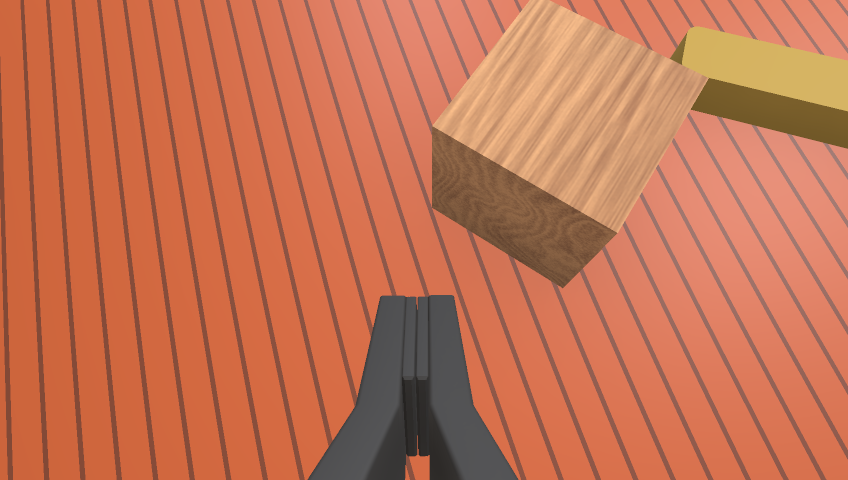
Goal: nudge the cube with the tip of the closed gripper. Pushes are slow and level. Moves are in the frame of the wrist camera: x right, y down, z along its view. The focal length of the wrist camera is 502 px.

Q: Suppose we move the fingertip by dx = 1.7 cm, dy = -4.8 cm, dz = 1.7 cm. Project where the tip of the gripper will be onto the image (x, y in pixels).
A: (485, 133)

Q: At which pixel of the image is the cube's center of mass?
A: (550, 152)

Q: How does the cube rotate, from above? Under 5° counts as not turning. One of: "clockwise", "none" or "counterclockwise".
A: clockwise

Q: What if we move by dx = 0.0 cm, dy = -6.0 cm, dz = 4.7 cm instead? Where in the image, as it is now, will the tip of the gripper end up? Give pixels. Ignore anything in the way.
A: (419, 115)
